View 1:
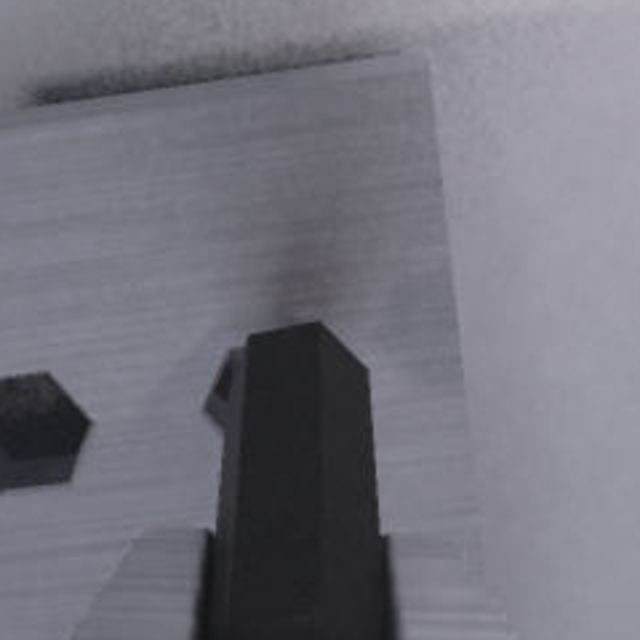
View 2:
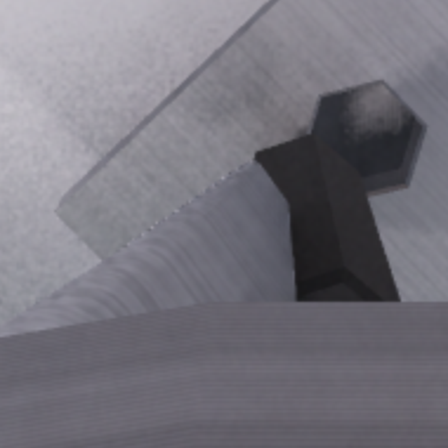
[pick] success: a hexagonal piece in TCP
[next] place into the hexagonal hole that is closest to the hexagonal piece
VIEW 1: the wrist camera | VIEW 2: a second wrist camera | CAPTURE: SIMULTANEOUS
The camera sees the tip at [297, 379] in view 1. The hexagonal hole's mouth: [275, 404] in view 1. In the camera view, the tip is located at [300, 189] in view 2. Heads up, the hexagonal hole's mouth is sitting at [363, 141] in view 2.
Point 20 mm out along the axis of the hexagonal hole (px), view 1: [271, 496]
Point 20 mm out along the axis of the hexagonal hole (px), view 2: [374, 187]
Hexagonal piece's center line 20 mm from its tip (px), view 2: [309, 241]
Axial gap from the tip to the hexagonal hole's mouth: 11.1 mm
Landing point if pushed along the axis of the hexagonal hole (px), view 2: [299, 163]
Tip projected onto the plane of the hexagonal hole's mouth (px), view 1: [298, 334]
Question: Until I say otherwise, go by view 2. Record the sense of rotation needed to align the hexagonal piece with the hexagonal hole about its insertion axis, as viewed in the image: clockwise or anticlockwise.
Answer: clockwise
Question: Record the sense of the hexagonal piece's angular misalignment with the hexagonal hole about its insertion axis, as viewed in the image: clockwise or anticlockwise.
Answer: anticlockwise
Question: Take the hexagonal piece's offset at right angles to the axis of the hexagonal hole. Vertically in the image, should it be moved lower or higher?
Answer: Higher
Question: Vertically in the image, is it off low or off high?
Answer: Low
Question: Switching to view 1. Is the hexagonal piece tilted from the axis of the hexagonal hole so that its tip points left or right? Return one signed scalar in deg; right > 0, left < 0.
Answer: -0.2
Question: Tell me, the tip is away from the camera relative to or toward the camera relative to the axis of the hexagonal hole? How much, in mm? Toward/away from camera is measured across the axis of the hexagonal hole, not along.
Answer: Toward, 7.7 mm
